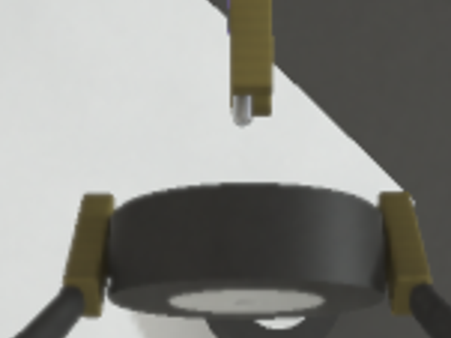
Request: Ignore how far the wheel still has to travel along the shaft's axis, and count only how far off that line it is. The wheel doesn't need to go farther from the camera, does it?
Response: Yes, it does.
